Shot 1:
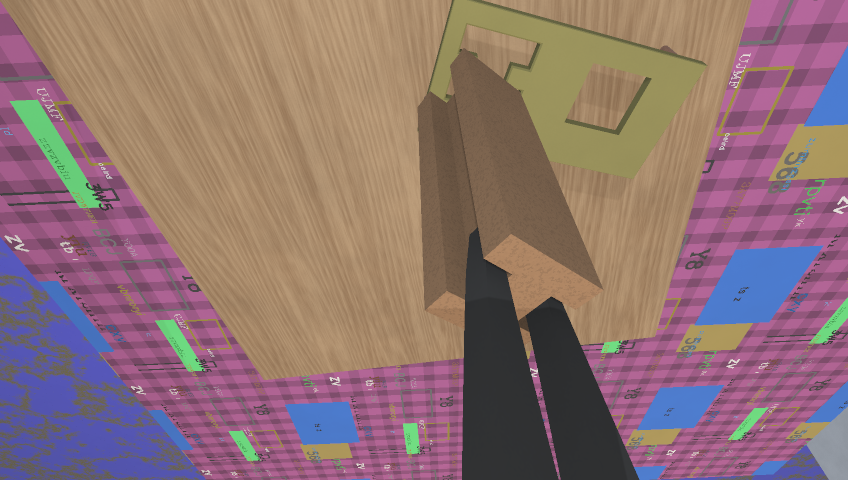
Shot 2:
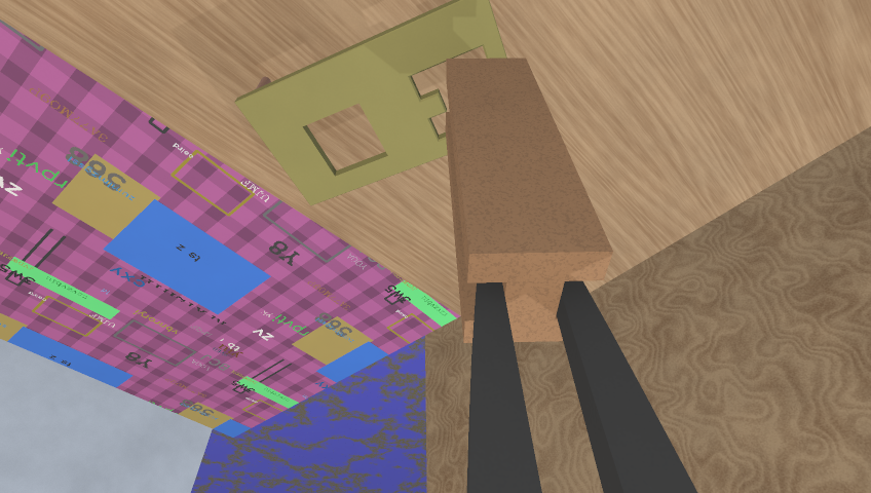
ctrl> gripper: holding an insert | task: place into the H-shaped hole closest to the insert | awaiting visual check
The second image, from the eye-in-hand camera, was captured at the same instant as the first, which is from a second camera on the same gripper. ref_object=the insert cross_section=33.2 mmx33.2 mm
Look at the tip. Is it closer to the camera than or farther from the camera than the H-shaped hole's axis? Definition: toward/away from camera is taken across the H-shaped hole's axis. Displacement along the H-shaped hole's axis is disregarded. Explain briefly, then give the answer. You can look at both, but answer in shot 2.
Shot 2: tip at [483, 96], H-shaped hole at [459, 96]
Shot 1: tip at [468, 99], H-shaped hole at [491, 72]
Let g be the gap along the axis, d the offset away from shot 2's camera, and s the offset to the right in shot 2
s ≈ 11.0 mm
In shot 2 it looks 1.7 mm out along the axis: 0.42 g + 0.91 d - 0.05 s = 1.7
In shot 1 it looks 7.1 mm out along the axis: 0.4 g - 0.62 d - 0.67 s = 7.1
Solving: g = 23.3 mm, d = -8.3 mm
=> closer
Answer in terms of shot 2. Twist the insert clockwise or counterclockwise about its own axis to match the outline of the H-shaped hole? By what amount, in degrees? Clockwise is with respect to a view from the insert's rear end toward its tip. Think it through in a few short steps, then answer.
Across its tip, its midline runs from [445, 96] to [521, 95]
Matched to the H-shaped hole, that would run from [448, 110] to [520, 81]
So it's rolled about 22° clockwise
=> 22° counterclockwise
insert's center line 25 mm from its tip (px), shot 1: [474, 125]
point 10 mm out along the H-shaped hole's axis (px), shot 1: [494, 80]
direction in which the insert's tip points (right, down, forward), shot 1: [-0.03, -0.66, 0.75]
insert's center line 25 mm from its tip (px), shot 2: [489, 122]
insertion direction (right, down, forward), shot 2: [-0.03, -0.66, 0.75]
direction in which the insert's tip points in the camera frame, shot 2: [-0.03, -0.66, 0.75]
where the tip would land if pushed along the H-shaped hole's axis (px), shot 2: [478, 75]
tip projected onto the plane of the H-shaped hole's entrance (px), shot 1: [463, 78]
